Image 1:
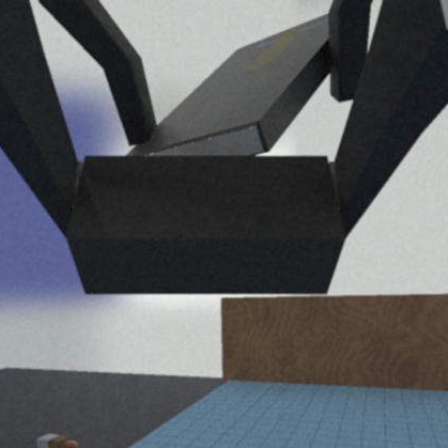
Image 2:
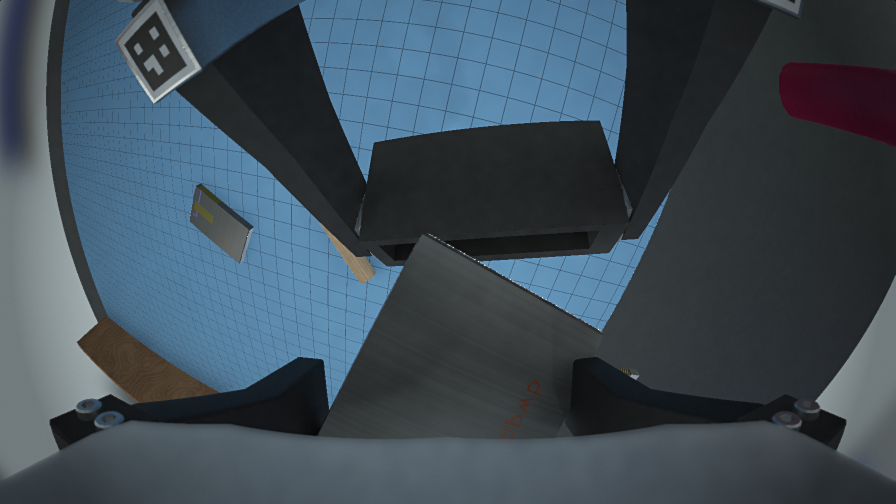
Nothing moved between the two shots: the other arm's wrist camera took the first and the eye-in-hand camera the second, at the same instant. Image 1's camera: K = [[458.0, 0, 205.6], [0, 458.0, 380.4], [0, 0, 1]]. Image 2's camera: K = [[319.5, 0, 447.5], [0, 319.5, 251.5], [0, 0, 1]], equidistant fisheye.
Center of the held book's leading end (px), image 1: x=187, y=156
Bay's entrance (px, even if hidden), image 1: x=211, y=184
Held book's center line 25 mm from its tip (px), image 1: x=219, y=122
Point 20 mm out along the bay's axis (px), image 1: x=210, y=148
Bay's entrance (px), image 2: x=488, y=247
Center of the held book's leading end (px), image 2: x=518, y=287
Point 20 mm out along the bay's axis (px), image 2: x=490, y=314
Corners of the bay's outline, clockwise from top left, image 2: x=378, y=245, x=599, y=230, x=589, y=248, x=394, y=260
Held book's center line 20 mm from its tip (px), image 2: x=486, y=353
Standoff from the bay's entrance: 13.2 mm
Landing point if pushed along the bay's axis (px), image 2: x=515, y=243
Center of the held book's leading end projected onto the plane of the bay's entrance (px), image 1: x=186, y=180

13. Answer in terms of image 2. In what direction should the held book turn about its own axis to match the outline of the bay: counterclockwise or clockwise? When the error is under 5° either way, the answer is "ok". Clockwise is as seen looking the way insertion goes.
Counterclockwise

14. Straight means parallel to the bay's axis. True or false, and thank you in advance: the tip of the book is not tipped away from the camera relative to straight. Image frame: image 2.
True

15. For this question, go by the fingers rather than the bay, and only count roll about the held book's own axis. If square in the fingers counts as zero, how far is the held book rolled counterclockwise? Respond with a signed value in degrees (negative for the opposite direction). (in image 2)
-14

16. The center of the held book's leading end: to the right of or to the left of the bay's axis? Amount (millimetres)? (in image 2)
8.0 mm right

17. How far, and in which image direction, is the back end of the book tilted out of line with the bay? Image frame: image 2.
27° to the left

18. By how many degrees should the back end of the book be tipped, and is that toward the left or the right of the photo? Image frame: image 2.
27°, toward the right.

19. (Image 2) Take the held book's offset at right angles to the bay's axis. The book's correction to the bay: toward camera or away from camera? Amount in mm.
Away from camera, 1.6 mm.

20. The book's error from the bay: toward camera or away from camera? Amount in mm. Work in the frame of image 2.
Toward camera, 1.6 mm.
